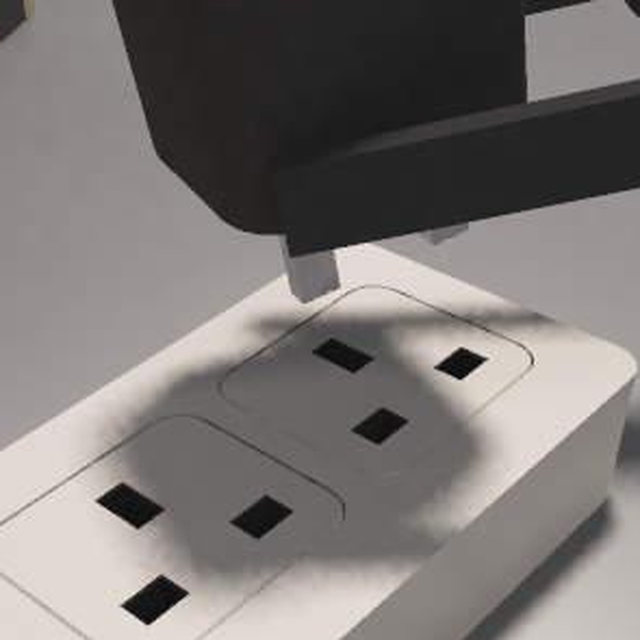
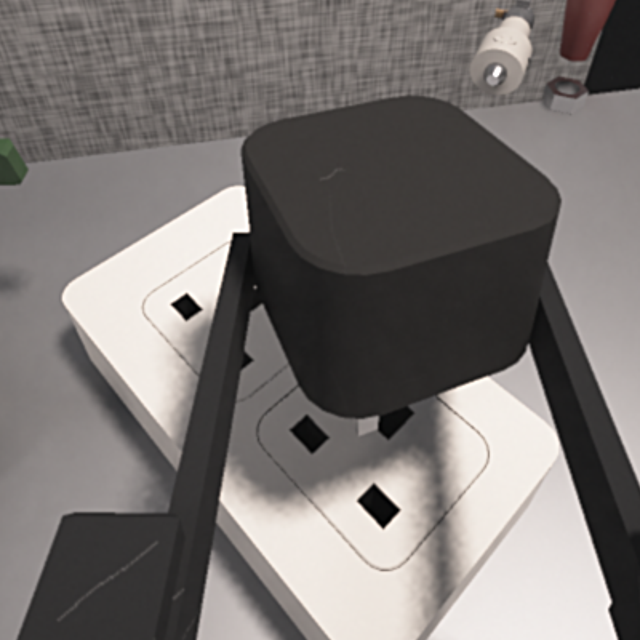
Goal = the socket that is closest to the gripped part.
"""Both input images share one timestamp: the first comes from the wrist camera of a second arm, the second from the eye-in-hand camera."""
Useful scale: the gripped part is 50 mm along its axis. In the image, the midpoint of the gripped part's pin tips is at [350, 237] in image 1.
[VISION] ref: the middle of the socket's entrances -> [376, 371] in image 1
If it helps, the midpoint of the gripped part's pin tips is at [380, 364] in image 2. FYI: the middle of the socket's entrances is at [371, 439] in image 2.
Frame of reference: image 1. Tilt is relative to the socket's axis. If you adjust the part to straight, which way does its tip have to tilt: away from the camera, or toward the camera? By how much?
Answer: Toward the camera, 2 degrees
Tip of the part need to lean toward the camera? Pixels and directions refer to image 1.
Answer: Yes
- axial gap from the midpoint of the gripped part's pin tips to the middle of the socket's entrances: 0.0251 m
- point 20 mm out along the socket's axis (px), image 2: [375, 396]
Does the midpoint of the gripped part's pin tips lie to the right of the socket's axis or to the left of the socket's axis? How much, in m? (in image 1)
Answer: left, 0.0048 m
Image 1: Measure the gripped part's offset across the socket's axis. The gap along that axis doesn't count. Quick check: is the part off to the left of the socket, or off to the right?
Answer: It's off to the left.
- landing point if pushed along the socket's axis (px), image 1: [348, 370]
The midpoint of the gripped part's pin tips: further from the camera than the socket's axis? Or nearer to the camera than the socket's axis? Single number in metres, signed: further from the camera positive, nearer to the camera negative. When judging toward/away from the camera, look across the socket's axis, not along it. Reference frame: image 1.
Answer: 0.0003
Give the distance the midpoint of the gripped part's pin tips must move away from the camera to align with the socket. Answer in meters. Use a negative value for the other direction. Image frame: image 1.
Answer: -0.0003
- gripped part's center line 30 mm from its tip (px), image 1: [319, 45]
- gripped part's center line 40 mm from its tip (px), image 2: [387, 211]
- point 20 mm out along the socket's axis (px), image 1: [380, 267]
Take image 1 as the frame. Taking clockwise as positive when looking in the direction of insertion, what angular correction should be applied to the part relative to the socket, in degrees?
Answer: -22°
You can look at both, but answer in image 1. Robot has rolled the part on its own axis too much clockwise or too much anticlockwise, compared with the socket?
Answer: clockwise
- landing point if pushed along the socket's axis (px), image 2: [374, 420]
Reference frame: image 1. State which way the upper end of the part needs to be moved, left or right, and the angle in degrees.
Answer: Right, 9 degrees
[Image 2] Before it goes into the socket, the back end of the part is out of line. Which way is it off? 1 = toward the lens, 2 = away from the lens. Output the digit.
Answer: 2
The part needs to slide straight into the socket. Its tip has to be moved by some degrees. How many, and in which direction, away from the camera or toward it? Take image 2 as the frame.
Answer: 9 degrees, away from the camera.
